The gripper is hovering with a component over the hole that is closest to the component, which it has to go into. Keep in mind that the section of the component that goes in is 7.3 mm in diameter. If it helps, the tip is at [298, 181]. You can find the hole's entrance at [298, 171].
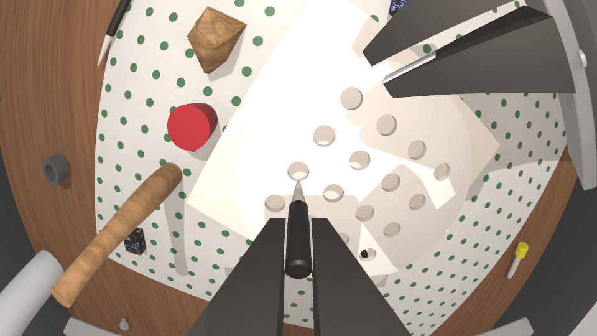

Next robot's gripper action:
It's lined up and straight, so guide it straight in.
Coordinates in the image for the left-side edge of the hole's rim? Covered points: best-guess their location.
[287, 171]
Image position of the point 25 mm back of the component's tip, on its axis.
[298, 205]
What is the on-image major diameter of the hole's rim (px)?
22
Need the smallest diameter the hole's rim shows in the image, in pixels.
20
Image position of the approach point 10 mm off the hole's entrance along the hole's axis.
[298, 179]
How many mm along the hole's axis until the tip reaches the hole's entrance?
12.5 mm
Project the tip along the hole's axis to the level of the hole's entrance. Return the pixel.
[298, 171]
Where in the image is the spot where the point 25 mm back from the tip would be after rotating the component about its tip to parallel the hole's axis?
[298, 205]
